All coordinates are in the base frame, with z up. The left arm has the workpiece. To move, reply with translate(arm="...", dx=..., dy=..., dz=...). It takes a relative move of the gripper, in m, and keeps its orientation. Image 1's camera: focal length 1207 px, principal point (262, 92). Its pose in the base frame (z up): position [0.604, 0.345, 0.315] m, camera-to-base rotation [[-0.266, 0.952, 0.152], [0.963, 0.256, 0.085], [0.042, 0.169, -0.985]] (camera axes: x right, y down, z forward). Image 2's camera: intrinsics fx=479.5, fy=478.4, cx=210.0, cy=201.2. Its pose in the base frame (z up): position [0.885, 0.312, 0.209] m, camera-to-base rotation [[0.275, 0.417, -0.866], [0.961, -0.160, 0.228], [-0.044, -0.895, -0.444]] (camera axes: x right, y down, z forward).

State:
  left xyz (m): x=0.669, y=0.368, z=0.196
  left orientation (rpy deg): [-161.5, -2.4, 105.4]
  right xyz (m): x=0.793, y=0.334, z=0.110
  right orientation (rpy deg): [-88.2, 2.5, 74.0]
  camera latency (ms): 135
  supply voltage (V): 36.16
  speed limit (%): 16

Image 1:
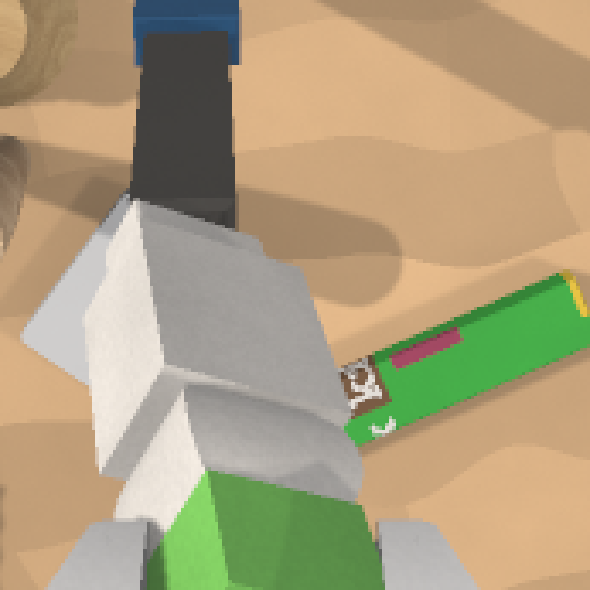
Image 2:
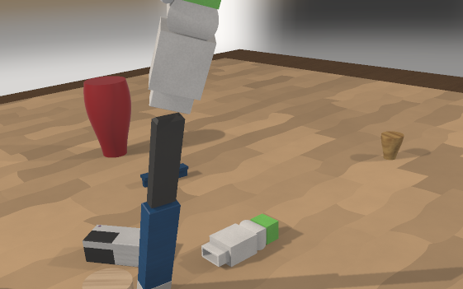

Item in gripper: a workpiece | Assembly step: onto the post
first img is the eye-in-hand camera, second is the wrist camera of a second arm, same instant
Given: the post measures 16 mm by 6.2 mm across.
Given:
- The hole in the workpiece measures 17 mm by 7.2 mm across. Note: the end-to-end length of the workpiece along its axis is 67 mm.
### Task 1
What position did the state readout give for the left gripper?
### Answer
x=0.669, y=0.368, z=0.196

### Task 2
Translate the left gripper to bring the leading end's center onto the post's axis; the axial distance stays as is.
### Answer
translate(arm="left", dx=0.000, dy=0.000, dz=0.000)

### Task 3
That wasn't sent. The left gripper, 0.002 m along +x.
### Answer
translate(arm="left", dx=0.002, dy=0.000, dz=0.000)
